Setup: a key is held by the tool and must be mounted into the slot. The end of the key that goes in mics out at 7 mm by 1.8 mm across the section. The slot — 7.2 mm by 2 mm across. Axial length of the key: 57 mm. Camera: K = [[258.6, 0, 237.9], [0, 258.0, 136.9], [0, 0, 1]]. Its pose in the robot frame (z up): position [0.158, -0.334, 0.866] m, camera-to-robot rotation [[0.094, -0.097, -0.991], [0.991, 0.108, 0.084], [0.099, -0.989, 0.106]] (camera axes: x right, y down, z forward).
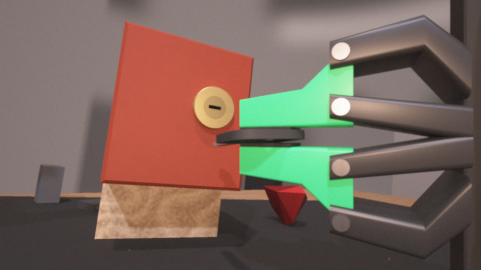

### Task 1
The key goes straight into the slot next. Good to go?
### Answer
No. Roll the key 8 degrees clockwise, as seen from its rear end. Move the key 18.8 mm up in the image and 9.0 mm farther from the camera. Then guide it straight in.
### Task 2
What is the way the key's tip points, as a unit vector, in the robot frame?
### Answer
[-0.95, -0.30, -0.02]
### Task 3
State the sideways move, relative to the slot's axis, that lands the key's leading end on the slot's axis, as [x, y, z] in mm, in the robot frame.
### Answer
[0.0, 0.1, 20.8]
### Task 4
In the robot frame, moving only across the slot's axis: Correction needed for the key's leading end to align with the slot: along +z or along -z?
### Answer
+z
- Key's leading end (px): [217, 144]
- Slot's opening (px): [215, 107]
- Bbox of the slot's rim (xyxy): [208, 104, 221, 110]
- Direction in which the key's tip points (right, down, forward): [-0.39, 0.08, 0.92]
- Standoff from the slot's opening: 10.9 mm
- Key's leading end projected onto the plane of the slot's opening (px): [210, 145]
